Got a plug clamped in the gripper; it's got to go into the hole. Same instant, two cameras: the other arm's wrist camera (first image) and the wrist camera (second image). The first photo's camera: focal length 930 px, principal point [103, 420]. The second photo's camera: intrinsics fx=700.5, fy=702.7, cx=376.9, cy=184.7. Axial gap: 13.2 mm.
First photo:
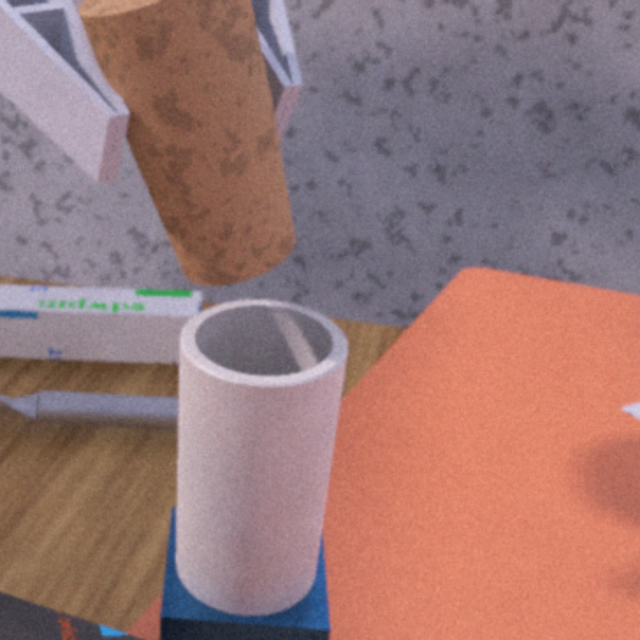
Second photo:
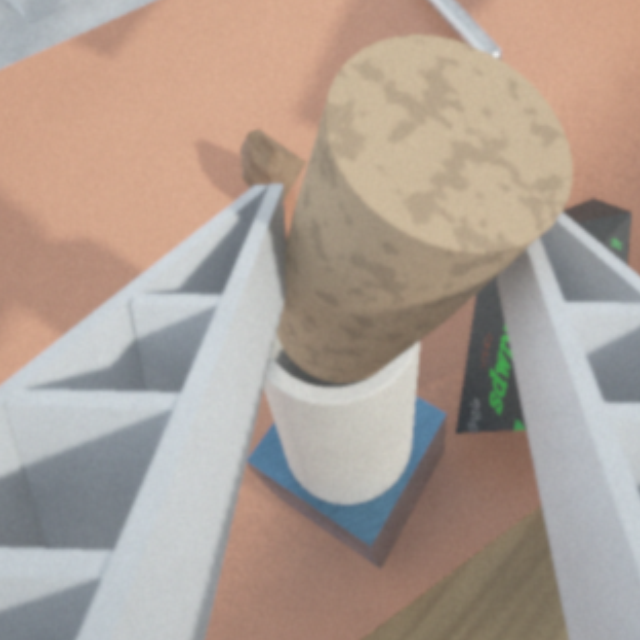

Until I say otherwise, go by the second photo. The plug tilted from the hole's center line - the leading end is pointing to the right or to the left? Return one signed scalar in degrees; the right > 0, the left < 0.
-15

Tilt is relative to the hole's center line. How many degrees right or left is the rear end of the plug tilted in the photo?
15° right.

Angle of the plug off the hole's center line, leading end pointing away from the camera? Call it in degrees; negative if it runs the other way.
9

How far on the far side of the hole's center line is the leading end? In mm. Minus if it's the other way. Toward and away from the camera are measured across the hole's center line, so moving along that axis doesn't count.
-6.7

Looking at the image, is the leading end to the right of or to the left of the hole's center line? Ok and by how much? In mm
right, 0.8 mm

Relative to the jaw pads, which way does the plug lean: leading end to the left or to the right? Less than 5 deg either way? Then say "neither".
left
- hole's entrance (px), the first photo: [263, 338]
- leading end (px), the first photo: [238, 253]
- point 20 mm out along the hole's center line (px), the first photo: [272, 227]
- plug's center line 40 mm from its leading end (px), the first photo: [165, 8]
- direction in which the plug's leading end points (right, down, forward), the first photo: [0.33, 0.75, 0.57]
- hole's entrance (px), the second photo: [334, 319]
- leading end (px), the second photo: [340, 315]
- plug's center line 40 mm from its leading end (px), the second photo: [438, 158]
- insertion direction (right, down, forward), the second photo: [0.01, 0.63, 0.77]
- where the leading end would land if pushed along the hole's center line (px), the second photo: [344, 357]
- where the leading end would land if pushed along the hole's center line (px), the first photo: [234, 323]
